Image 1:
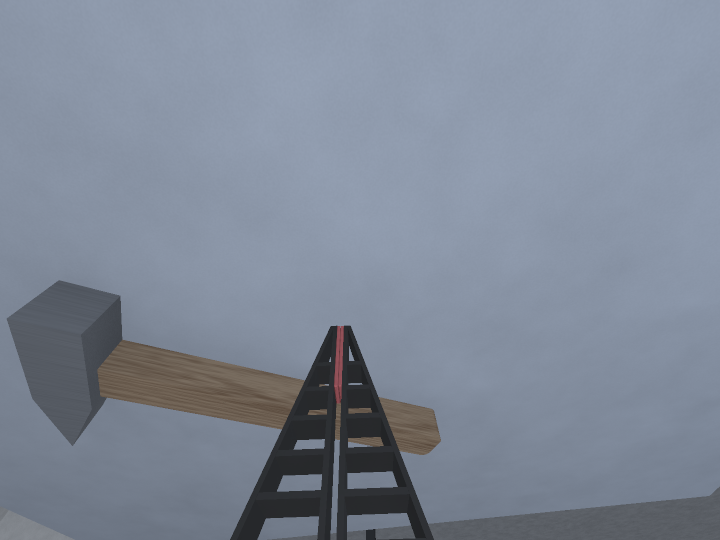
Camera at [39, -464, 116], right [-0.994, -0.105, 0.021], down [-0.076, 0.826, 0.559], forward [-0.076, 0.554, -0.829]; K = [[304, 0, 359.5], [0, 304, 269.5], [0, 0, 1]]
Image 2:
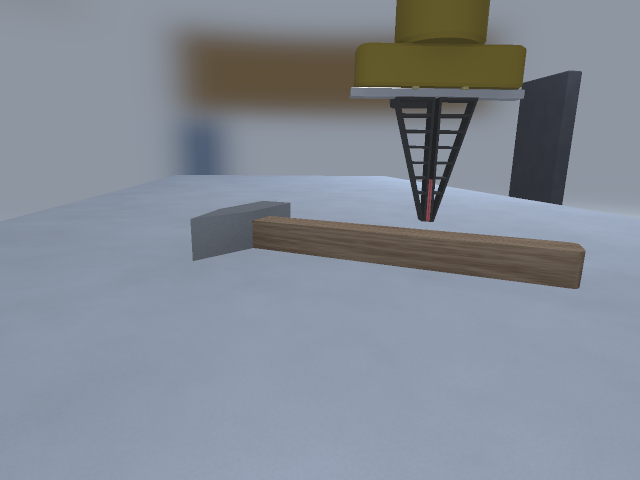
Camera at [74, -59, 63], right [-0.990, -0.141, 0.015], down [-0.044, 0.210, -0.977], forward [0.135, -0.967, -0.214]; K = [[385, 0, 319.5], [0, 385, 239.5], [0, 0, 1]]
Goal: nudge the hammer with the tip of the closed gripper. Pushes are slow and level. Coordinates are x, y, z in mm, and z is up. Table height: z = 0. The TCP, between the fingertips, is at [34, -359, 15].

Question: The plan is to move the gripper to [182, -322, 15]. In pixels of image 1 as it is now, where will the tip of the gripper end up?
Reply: [39, 370]

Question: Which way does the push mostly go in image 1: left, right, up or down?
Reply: left

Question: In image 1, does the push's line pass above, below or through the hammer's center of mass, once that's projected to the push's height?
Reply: Above it

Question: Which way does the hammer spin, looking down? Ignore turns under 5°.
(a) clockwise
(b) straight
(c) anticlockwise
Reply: c

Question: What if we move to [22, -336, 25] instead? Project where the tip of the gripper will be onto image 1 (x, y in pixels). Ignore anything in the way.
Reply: [362, 384]

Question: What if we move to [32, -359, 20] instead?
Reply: [345, 341]

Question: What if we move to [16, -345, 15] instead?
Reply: [375, 355]
